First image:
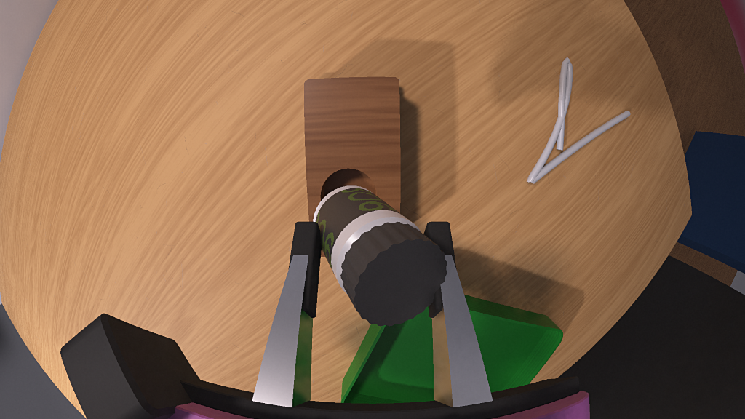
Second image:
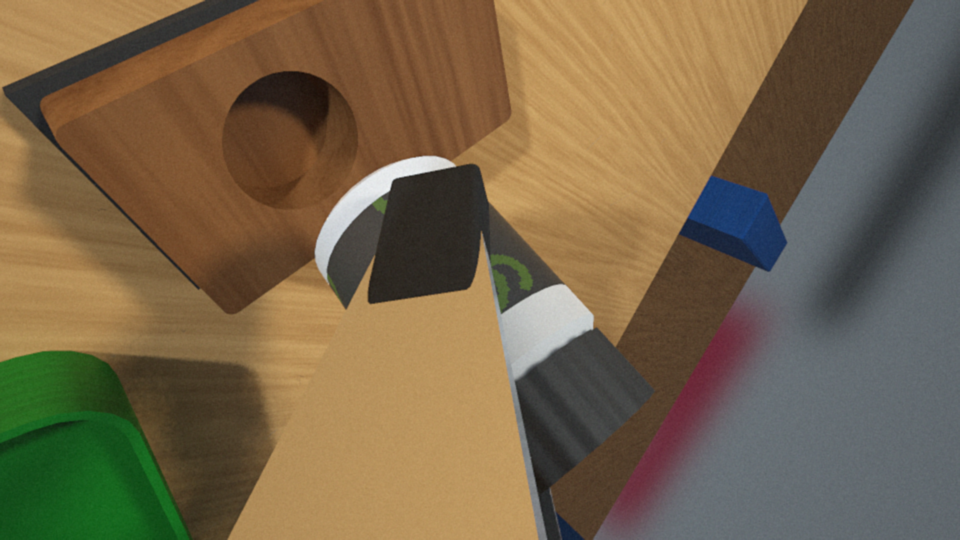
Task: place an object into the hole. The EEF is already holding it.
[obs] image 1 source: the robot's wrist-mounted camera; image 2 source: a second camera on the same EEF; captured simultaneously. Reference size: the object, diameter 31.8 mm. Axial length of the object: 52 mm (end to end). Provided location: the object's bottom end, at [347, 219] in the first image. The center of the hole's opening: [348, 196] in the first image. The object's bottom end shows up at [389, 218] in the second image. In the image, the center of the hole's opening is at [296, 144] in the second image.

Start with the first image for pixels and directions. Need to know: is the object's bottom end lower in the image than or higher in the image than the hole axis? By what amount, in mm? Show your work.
Leading end at [347, 219], hole at [348, 196]
Gap along the axis ≈ 42.1 mm
Pushed straight in, it lands at [350, 200]
Its miss has a component of 3.6 px down in the image
Scale that way ≈ 1.66 px/mm
Offset = 3.6 / 1.66 = 2.2 mm
Answer: 2.2 mm lower

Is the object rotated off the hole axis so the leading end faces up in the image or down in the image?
Up
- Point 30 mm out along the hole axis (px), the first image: [346, 208]
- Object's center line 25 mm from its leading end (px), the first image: [368, 244]
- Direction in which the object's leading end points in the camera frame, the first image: [-0.38, -0.33, 0.86]
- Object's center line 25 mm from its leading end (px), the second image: [467, 317]
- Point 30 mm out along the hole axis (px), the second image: [362, 185]
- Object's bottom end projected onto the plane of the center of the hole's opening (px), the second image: [291, 153]
